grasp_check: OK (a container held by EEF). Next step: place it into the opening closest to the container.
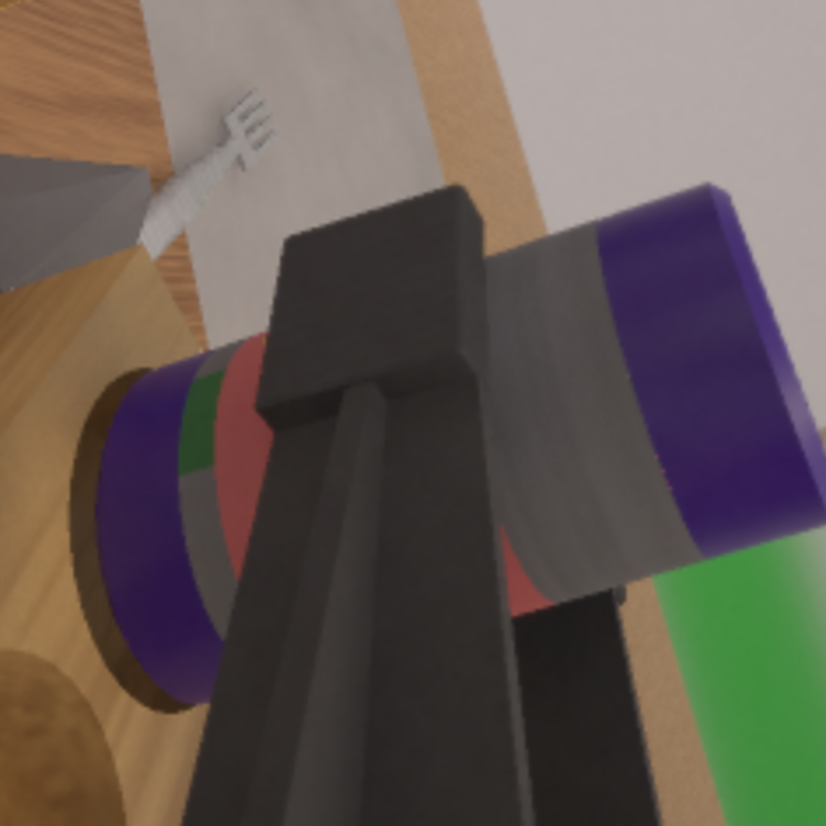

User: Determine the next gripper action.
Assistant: It's lined up and straight, so guide it straight in.
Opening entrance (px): (168, 527)
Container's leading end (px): (180, 527)
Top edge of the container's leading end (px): (158, 384)
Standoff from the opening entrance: 2.0 mm
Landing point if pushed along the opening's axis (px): (167, 531)
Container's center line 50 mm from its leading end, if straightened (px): (529, 416)
